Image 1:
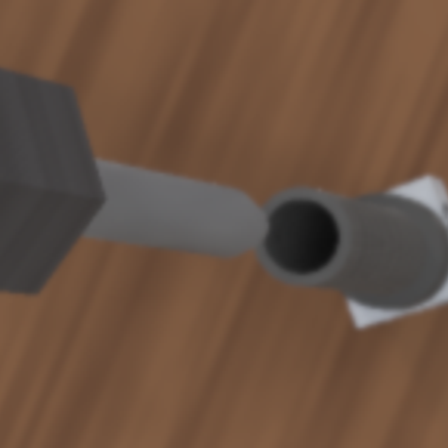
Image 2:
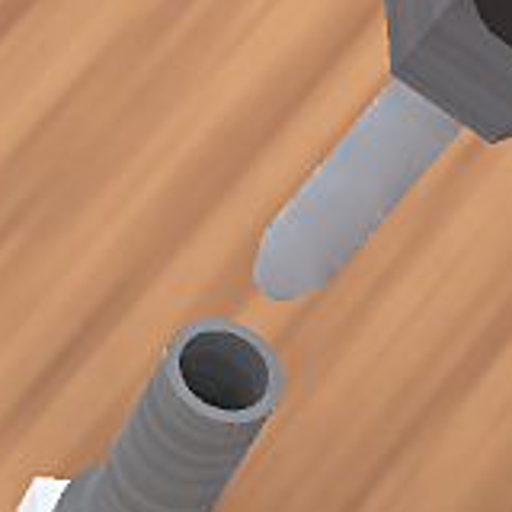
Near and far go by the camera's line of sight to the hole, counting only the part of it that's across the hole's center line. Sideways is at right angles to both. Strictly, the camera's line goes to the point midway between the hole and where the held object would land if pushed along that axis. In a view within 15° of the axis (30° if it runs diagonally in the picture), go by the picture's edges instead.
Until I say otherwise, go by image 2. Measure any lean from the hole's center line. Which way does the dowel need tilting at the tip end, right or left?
Right
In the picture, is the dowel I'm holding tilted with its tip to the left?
Yes
